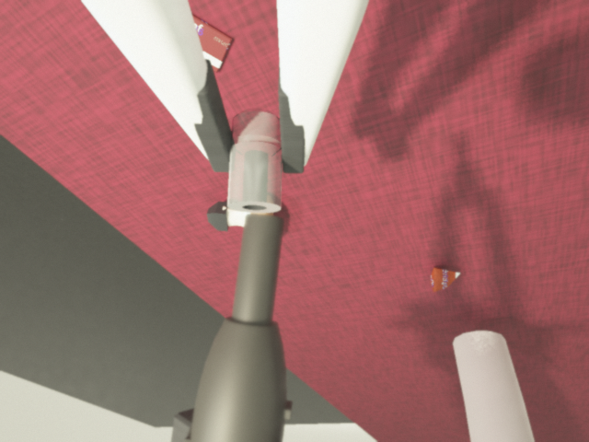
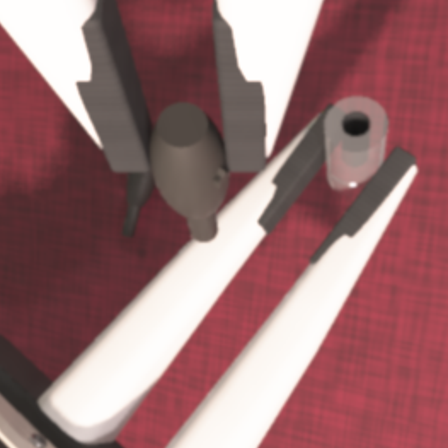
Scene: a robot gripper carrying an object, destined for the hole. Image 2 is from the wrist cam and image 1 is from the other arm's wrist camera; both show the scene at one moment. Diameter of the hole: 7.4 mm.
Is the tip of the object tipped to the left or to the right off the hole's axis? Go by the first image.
Right

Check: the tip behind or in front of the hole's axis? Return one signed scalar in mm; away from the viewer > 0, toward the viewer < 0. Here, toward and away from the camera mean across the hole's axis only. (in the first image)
-48.0

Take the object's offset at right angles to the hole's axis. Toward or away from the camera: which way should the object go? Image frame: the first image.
Away from the camera

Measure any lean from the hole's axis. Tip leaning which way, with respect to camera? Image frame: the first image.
Toward the camera.

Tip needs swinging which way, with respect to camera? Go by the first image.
Away from the camera.

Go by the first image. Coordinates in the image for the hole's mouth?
(254, 207)

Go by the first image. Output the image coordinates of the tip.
(265, 216)

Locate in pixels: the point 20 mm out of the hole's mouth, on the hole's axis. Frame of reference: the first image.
(251, 274)

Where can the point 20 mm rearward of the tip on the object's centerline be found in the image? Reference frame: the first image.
(249, 341)

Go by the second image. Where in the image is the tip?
(204, 230)

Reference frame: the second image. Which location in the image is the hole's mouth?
(356, 123)

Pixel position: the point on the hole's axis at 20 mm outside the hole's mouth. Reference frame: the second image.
(357, 77)

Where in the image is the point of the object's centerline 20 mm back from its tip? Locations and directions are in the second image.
(196, 193)

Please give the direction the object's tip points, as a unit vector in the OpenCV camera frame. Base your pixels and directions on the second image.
[0.00, 0.30, 0.95]

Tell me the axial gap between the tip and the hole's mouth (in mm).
12.1

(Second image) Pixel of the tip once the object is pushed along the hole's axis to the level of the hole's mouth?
(214, 248)

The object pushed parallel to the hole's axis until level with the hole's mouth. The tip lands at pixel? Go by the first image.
(267, 147)

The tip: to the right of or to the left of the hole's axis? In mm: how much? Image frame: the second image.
40.5 mm left

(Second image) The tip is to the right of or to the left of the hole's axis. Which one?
Left

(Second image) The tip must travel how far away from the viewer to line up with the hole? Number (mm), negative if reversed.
25.9

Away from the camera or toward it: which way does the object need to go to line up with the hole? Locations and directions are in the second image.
away
